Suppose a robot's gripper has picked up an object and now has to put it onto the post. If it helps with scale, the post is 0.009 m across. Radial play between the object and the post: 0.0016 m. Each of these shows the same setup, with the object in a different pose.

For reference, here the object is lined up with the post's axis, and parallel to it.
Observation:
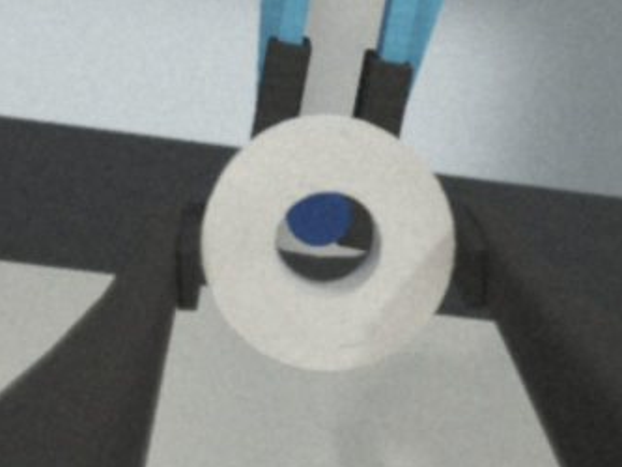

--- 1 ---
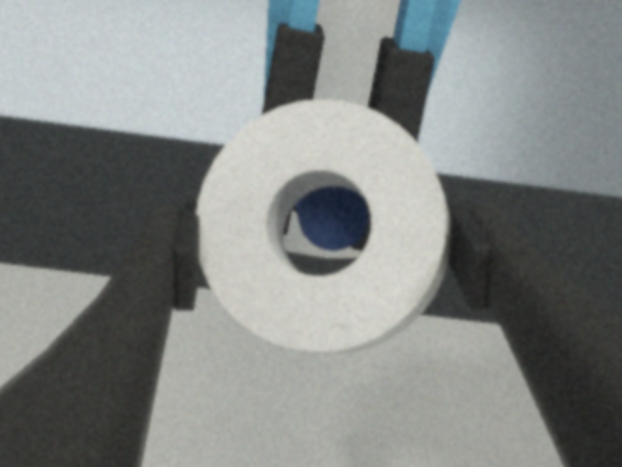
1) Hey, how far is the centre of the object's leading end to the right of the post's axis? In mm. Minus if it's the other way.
-0.3
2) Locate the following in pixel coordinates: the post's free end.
(333, 215)

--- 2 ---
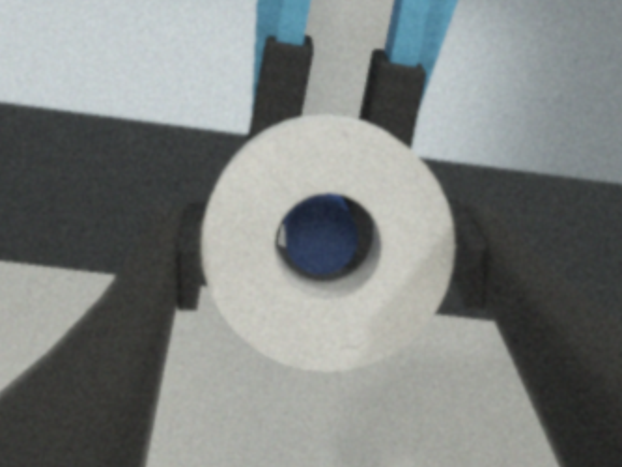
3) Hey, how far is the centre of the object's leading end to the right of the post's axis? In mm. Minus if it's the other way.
+0.3
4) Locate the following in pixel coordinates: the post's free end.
(321, 237)

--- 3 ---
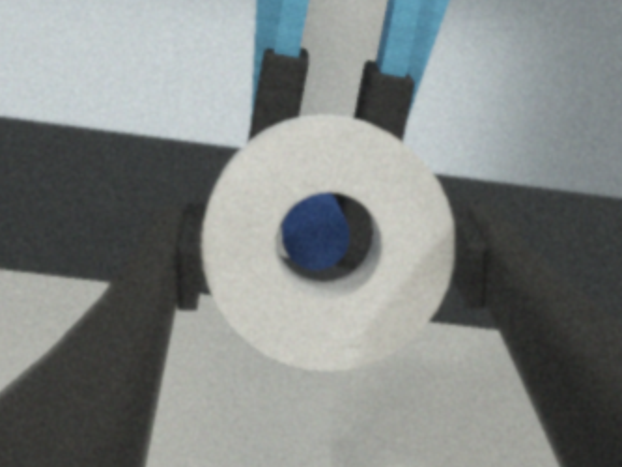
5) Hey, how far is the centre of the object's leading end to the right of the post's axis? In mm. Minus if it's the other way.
+0.6
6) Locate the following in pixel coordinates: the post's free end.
(315, 236)

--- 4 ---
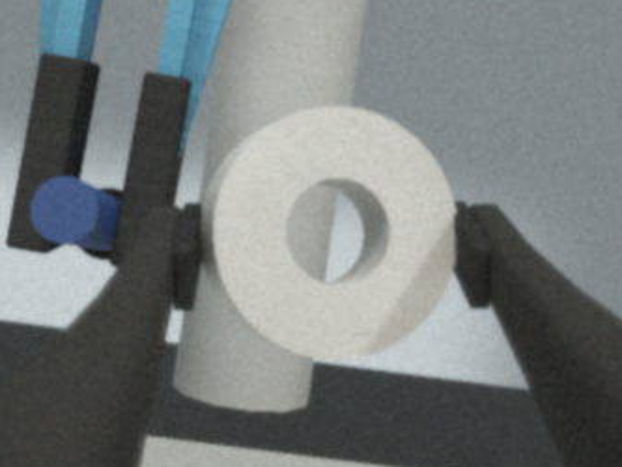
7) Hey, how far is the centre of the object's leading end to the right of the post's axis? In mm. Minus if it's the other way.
+33.2
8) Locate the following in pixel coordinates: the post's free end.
(64, 209)
